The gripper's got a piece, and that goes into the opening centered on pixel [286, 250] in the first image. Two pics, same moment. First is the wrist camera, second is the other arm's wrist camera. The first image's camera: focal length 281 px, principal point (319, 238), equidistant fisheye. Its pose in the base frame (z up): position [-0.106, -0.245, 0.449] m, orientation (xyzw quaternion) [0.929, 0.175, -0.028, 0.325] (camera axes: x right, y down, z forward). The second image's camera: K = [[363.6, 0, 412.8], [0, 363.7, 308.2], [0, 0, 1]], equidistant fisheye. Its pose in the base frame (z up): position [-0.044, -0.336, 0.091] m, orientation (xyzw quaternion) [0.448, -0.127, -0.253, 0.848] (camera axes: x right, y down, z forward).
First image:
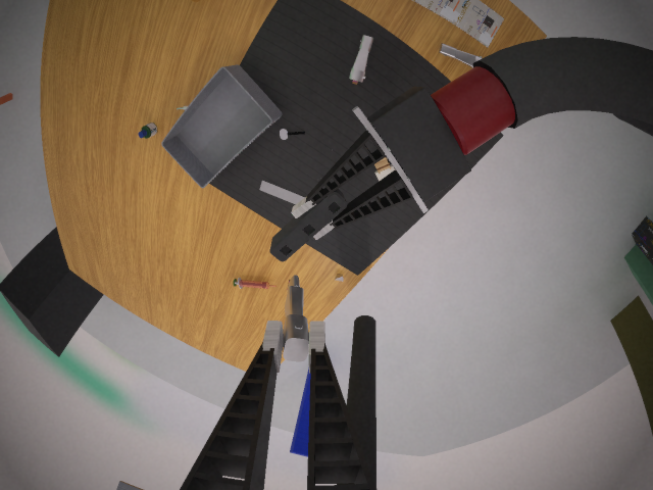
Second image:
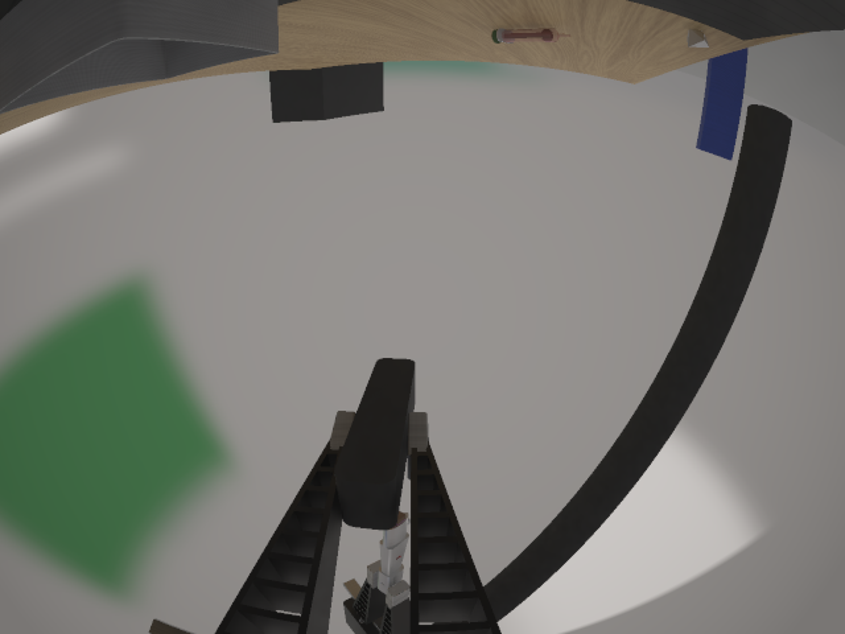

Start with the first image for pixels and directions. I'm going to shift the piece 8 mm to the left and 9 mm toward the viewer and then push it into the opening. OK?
No. That move goes the wrong way. Tilt the piece's rear end 9° away from the viewer, pivoting on its tip. Roll it 33° clockwise, as seen from its rear end. Move the piece 8 mm to the left and 9 mm away from the viewer. Then push it straight in.
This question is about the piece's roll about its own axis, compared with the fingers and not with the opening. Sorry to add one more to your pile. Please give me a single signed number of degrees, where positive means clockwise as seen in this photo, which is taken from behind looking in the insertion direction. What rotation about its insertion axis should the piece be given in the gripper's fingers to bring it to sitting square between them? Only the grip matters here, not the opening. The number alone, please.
-13
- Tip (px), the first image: (293, 284)
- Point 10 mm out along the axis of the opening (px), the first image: (285, 255)
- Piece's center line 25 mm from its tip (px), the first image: (293, 300)
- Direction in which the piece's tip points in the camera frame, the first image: [-0.10, -0.31, 0.95]
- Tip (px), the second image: (397, 514)
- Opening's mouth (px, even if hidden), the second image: (397, 416)
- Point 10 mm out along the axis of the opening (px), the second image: (397, 430)
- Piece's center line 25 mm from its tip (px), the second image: (394, 541)
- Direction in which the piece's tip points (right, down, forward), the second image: [0.10, -0.98, -0.18]
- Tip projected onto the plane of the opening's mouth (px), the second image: (395, 430)
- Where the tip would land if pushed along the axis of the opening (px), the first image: (295, 243)
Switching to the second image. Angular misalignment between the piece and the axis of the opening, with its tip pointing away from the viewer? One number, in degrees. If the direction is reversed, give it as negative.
+8
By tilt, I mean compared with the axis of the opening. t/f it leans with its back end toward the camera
true
